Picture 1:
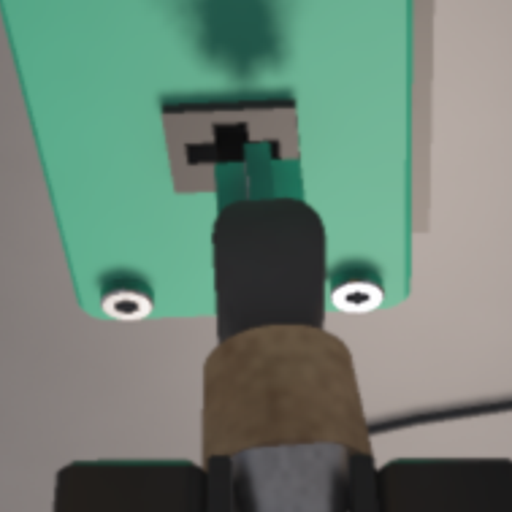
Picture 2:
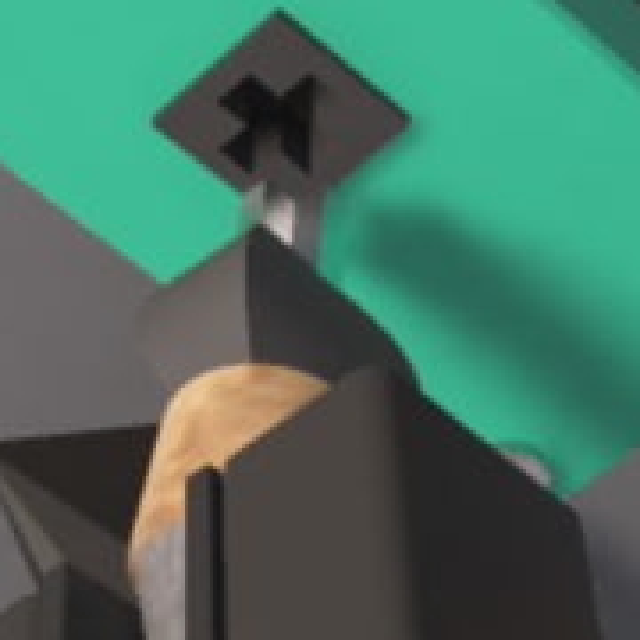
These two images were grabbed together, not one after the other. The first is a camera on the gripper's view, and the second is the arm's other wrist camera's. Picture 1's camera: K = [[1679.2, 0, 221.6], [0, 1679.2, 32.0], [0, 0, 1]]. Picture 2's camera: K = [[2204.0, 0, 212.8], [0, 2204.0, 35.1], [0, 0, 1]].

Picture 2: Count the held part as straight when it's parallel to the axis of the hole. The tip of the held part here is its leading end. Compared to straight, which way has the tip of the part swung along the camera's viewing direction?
Toward the camera

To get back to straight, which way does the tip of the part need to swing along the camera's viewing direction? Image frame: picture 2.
Away from the camera

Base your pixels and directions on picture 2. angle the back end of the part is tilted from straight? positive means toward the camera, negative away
-3°

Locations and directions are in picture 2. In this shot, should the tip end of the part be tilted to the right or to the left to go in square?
It should be tilted to the left.

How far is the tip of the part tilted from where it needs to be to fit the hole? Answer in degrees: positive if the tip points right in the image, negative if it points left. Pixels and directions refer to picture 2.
+3°

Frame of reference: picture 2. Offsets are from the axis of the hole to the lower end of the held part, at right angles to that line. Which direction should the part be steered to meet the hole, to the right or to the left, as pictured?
It should be steered to the left.

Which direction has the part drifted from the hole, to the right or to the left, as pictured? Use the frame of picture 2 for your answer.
It has drifted to the right.

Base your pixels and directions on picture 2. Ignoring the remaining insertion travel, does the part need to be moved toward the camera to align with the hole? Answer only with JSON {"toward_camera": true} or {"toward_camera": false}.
{"toward_camera": true}

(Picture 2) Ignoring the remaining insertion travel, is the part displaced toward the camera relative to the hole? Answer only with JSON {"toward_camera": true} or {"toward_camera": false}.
{"toward_camera": false}

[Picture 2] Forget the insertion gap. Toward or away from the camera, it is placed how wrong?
Too far away from the camera
